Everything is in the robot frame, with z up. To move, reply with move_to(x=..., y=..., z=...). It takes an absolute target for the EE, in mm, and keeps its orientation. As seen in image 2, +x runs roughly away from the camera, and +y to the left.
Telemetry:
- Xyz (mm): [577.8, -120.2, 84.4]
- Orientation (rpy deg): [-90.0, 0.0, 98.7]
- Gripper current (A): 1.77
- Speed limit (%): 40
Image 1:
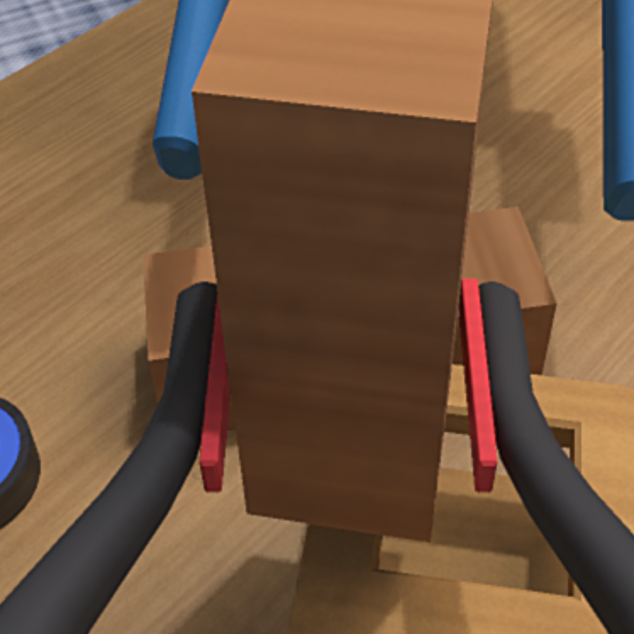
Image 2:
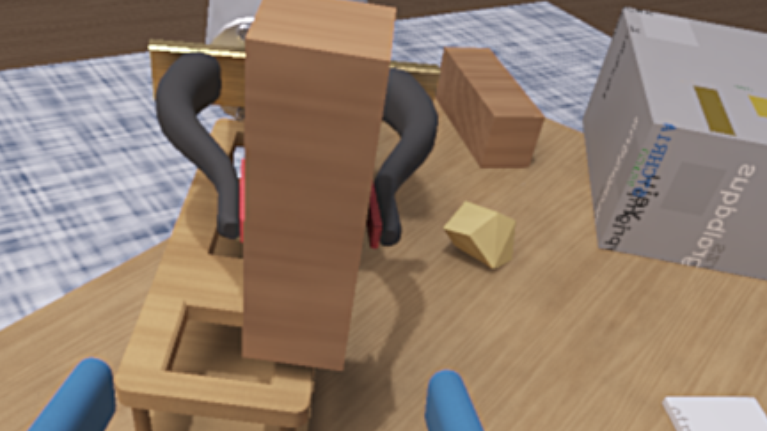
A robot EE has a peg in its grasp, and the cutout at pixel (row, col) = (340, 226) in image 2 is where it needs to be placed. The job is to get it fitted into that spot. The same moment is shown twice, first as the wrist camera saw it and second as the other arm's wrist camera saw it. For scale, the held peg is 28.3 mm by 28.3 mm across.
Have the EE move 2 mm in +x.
move_to(x=579.8, y=-120.2, z=84.4)

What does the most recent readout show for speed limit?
40%
